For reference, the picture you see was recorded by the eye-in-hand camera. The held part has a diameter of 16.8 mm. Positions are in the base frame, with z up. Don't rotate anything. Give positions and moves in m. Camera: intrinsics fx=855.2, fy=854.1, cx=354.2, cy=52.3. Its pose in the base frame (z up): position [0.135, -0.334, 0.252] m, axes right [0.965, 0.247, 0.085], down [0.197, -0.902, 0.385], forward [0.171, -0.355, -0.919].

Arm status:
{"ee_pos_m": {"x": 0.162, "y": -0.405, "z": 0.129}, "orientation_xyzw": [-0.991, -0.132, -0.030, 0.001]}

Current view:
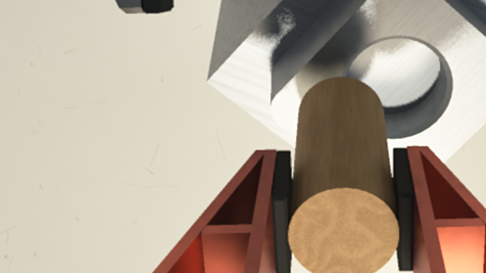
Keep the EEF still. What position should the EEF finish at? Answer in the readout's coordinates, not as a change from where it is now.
{"x": 0.162, "y": -0.405, "z": 0.129}
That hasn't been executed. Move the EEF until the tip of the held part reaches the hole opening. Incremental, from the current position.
{"x": 0.012, "y": 0.004, "z": -0.010}
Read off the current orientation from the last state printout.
[-0.991, -0.132, -0.030, 0.001]
